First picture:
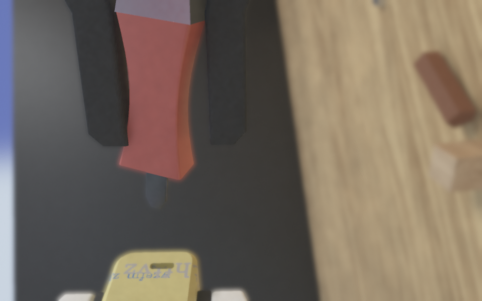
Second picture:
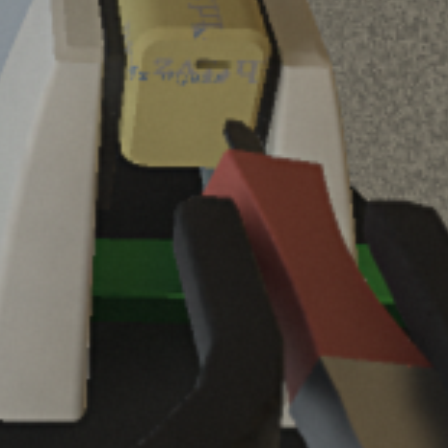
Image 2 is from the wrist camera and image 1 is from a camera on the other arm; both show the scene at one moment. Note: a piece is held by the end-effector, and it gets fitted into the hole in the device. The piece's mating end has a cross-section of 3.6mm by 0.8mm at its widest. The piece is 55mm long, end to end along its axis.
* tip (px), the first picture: [156, 207]
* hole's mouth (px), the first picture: [162, 265]
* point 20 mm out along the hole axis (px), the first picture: [146, 168]
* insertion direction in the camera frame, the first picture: [0.01, 0.86, 0.51]
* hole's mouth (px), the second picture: [214, 64]
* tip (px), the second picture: [233, 121]
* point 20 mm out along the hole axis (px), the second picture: [249, 215]
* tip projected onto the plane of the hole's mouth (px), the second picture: [215, 46]
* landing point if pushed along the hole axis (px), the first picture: [163, 255]
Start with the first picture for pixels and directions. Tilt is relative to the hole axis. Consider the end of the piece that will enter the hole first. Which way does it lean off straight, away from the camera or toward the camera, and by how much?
Toward the camera, 2°
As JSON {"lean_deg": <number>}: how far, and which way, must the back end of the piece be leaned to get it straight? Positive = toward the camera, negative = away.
{"lean_deg": 2}
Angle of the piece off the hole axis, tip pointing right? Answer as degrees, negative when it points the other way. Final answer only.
-9
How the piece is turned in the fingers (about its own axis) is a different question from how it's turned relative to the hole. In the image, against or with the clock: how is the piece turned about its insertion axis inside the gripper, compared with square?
with the clock
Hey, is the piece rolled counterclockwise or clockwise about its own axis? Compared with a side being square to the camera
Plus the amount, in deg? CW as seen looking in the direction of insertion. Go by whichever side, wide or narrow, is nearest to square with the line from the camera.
25° clockwise
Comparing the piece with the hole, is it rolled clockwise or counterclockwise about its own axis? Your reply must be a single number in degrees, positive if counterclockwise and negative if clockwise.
-16
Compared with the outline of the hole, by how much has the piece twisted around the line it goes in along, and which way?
Clockwise, 16°.
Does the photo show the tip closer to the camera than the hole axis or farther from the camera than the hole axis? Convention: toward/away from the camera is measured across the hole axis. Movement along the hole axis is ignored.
farther
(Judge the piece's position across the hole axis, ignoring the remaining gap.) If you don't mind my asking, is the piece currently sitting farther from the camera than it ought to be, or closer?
farther
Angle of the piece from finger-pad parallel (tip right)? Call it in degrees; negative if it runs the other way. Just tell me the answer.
-8
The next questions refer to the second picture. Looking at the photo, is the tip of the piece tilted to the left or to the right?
To the left.
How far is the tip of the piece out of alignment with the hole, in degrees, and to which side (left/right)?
9 degrees, left
